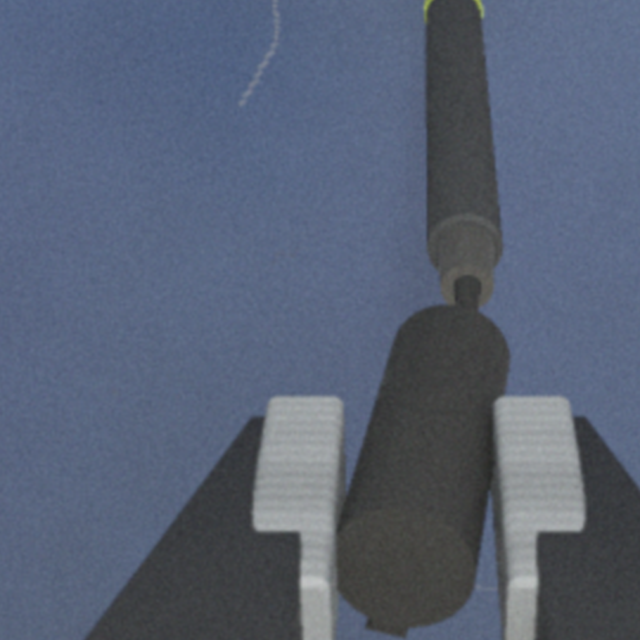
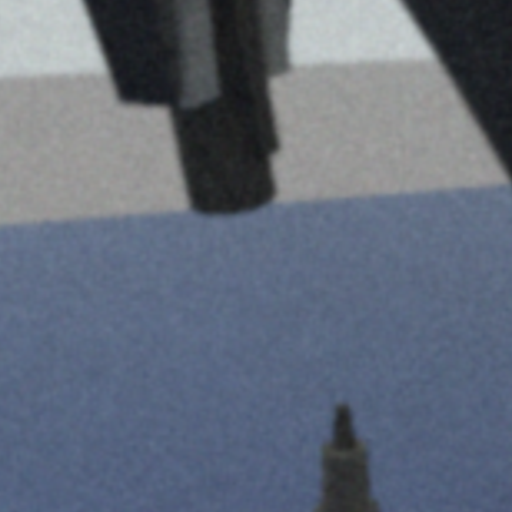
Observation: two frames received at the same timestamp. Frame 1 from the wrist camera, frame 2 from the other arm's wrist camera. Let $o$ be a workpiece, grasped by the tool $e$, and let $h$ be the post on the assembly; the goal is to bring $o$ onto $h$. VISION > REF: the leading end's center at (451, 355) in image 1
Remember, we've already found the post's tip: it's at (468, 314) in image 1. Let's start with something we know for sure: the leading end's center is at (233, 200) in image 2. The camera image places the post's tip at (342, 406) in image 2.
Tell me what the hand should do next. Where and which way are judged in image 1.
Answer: Swing the workpiece's rear end 7.2 degrees right and 4.0 degrees to the far side, pivoting on its leading end. Move the workpiece 2.0 mm right and 12.9 mm to the far side. Then guide it straight on.
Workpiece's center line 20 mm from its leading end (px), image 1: (424, 471)
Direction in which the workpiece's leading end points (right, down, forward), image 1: [0.13, -0.52, 0.84]
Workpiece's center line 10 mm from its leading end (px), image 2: (218, 127)
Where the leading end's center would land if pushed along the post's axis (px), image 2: (248, 401)
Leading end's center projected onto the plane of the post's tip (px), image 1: (446, 216)
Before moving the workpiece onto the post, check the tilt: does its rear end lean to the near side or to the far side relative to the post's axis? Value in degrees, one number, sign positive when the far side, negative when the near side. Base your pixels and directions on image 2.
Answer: -5.0
